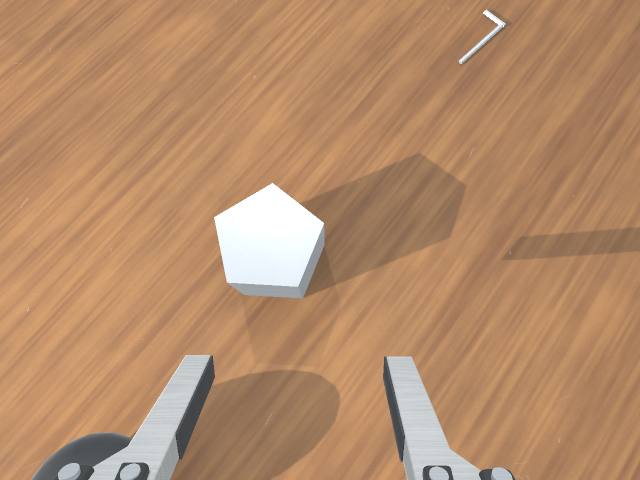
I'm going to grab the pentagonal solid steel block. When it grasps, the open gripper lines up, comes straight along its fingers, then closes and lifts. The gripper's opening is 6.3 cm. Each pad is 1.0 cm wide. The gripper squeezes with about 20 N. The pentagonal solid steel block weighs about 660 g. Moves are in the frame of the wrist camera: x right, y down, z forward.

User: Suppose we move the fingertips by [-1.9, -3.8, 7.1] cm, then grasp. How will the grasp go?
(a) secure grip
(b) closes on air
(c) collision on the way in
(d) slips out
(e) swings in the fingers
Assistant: a

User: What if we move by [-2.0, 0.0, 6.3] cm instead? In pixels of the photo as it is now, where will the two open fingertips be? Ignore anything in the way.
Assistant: [207, 328] and [326, 329]

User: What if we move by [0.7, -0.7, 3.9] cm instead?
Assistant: [251, 324] and [385, 325]

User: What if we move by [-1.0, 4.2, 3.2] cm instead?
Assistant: [210, 436] and [349, 437]

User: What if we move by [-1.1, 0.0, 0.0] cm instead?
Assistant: [184, 366] and [353, 367]

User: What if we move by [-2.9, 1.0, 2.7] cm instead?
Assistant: [165, 369] and [308, 370]

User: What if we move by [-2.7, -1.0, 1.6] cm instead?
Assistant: [158, 329] and [311, 330]
